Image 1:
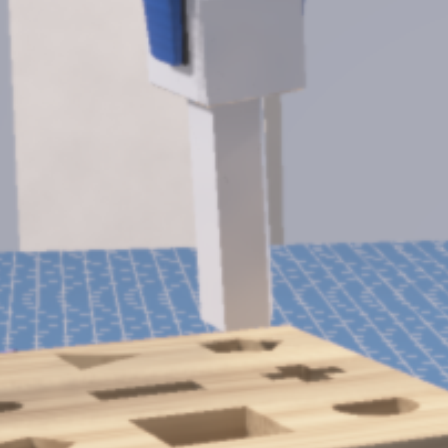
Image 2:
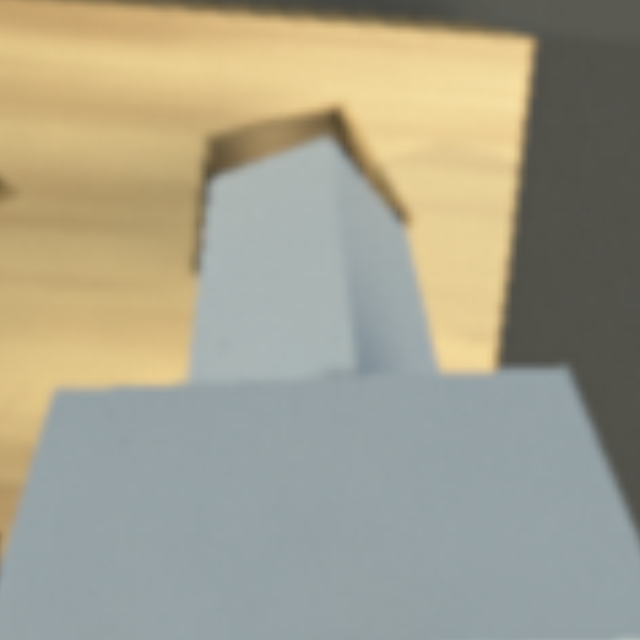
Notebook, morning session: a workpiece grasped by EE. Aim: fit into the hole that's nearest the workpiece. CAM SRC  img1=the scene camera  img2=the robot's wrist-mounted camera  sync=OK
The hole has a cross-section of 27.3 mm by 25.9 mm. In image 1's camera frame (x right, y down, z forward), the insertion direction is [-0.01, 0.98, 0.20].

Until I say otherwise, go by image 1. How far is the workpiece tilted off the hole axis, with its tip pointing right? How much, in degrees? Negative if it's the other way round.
+2

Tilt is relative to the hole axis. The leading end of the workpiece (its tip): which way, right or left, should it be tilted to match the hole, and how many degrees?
Left, 2°
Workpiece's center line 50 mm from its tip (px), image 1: (232, 175)
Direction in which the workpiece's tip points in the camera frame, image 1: [-0.01, 0.92, 0.38]
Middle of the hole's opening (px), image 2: (295, 213)

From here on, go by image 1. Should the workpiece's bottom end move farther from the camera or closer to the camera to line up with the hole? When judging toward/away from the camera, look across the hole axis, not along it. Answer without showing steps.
Farther
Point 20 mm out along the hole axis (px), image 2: (317, 243)
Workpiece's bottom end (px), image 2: (299, 234)
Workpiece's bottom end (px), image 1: (240, 318)
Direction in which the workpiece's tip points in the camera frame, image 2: [0.05, -0.31, 0.95]
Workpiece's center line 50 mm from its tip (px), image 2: (309, 417)
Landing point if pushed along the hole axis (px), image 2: (290, 220)

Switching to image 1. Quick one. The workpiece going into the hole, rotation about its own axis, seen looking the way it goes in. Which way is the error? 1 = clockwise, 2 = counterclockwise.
2

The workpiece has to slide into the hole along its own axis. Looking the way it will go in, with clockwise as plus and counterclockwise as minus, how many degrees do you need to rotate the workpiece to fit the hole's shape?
+9°
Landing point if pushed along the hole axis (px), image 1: (240, 345)

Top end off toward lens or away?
toward

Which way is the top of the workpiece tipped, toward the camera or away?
toward
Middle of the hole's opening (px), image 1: (241, 344)
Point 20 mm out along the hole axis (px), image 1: (239, 285)
